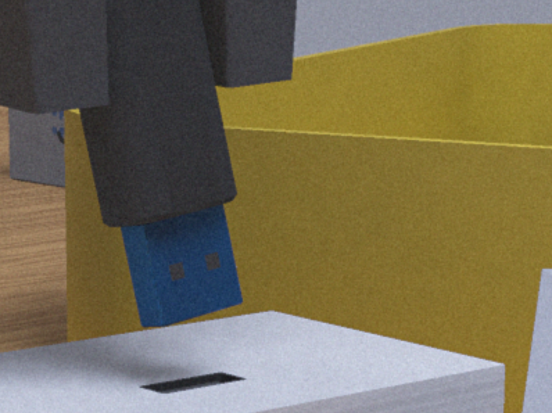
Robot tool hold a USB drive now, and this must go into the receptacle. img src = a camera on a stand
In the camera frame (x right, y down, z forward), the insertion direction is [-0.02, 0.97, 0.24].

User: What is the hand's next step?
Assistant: Swing the USB drive's rear end 12° to the right and 4° toward the viewer, pivoting on its tip. Then push it straight in.
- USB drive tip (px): (193,315)
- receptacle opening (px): (193,382)
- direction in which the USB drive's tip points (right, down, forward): [0.19, 0.96, 0.19]
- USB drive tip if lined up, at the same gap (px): (193,315)
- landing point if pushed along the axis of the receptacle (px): (193,382)
